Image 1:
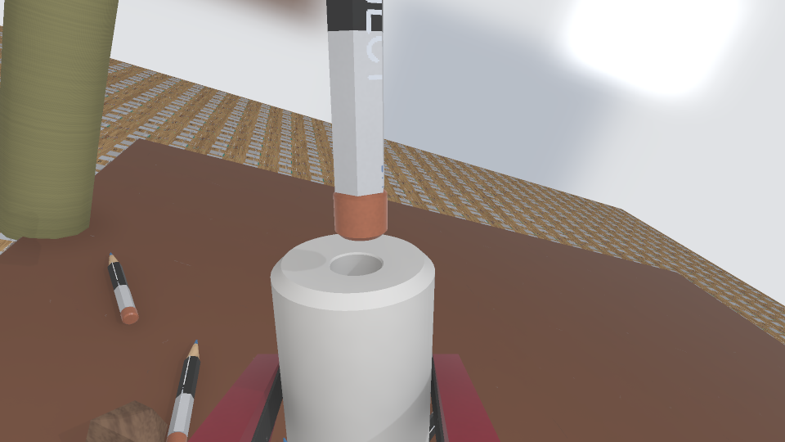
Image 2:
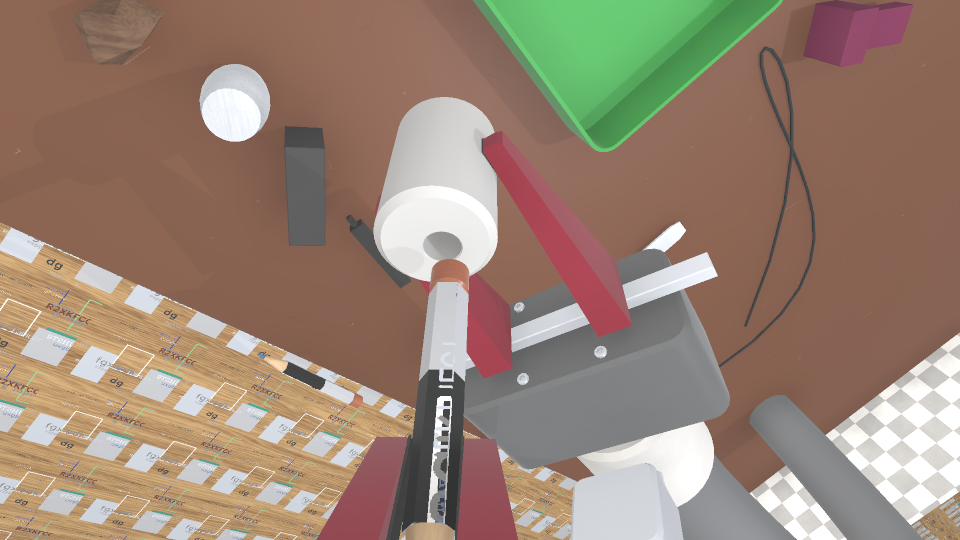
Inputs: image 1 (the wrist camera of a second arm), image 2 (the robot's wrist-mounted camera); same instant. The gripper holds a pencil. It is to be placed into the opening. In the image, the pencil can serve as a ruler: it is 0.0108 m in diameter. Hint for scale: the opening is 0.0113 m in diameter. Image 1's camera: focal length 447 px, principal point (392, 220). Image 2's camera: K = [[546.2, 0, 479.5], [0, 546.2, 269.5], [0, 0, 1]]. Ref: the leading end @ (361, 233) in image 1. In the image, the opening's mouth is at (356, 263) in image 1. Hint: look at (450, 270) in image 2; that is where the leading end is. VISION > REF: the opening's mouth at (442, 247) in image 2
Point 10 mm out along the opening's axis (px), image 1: (354, 220)
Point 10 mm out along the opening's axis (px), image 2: (439, 270)
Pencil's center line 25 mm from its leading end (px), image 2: (445, 338)
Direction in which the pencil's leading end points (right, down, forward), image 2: [0.01, -0.68, 0.74]
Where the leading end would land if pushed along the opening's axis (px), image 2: (452, 251)
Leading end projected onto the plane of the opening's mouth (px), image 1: (362, 269)
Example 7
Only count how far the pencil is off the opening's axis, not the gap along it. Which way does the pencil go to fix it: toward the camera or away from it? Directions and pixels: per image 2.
Toward the camera, 1 mm.
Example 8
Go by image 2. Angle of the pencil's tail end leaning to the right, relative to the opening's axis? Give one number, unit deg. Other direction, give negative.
0.0
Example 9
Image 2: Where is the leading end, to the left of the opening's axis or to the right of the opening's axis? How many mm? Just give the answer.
3 mm right
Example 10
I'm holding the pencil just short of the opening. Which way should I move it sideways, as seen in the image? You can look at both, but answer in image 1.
Left.
